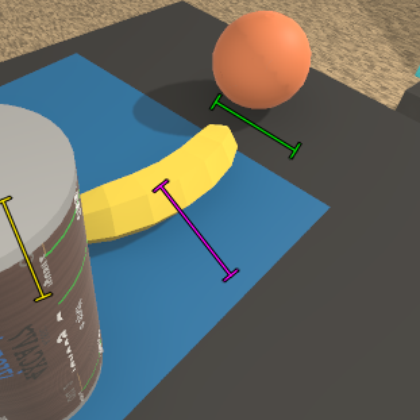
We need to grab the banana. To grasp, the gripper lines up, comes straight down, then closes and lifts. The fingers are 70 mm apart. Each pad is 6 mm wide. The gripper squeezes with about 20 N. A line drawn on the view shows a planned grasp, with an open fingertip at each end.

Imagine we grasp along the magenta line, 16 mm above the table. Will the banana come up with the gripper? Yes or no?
No
